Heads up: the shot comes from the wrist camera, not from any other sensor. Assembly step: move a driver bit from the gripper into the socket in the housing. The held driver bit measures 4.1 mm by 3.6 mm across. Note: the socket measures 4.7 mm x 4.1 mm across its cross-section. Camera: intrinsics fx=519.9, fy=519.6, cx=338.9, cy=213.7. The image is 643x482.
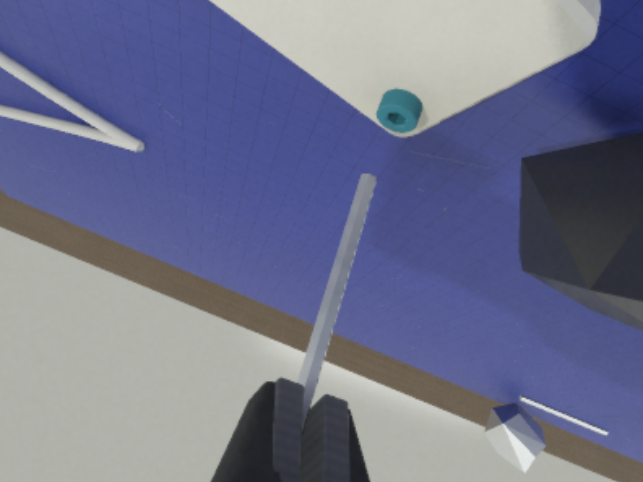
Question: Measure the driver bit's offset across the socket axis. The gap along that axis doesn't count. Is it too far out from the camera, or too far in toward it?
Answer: Too far out from the camera, 6.0 mm.
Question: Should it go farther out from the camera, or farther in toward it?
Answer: Farther in toward the camera, 6.0 mm.
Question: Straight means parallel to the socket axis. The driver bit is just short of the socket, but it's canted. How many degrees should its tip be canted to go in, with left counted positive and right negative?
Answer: -3°
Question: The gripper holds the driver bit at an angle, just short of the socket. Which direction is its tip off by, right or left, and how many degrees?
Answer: Left, 3 degrees
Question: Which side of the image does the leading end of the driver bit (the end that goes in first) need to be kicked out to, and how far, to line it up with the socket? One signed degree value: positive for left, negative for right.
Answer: -3°
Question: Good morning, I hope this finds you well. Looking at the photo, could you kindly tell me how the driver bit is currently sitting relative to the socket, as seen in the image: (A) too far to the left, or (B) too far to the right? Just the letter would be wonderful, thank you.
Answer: A
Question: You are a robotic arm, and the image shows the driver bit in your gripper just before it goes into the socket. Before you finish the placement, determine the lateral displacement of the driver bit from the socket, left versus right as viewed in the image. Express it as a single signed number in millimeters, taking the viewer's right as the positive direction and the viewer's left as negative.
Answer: -1.2 mm
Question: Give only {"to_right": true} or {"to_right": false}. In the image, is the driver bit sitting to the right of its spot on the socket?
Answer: {"to_right": false}
